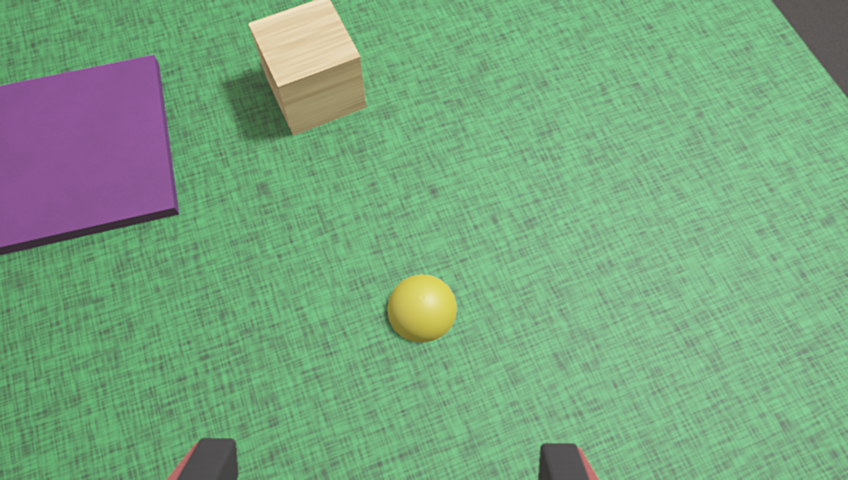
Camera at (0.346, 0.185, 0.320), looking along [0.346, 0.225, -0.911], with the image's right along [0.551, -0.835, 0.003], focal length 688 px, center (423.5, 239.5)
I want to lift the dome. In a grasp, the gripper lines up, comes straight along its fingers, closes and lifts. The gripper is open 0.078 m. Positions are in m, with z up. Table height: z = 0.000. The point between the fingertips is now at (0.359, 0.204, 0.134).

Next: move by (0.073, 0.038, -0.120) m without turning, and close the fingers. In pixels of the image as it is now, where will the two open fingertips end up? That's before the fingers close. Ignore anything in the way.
(337, 308) and (504, 310)

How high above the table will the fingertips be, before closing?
0.014 m

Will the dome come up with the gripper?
No.

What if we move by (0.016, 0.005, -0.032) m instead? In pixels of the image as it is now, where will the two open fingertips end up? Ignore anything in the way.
(282, 418) and (533, 422)

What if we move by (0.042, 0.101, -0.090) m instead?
(171, 266) and (351, 268)
